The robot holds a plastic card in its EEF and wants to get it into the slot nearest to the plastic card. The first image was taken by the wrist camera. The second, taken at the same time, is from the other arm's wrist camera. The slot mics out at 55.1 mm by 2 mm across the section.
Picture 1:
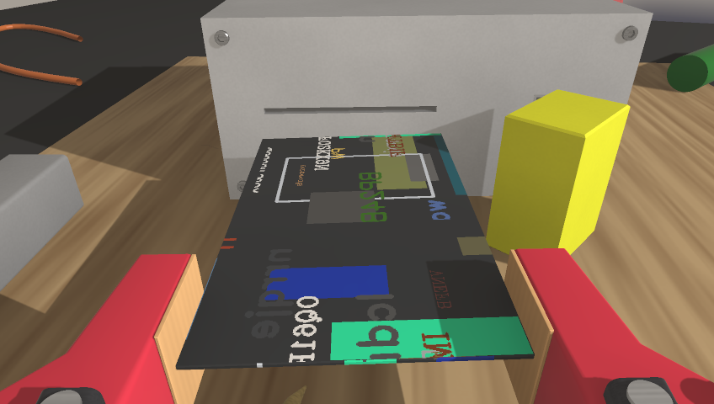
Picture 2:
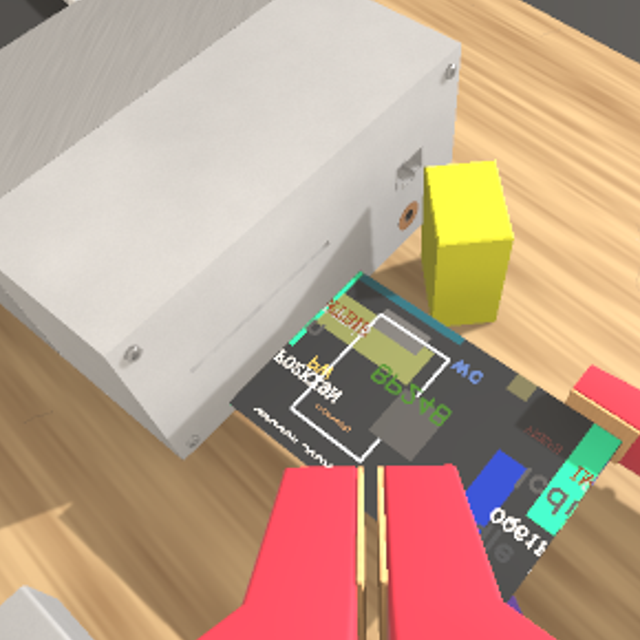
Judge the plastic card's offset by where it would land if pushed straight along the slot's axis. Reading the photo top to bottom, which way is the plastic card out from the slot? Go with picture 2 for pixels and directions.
Toward the bottom
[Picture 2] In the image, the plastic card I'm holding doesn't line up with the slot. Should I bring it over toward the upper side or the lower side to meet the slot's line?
upper
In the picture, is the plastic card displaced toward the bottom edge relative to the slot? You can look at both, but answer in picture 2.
Yes
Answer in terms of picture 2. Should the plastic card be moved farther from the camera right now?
No
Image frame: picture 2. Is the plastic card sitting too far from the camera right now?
Yes
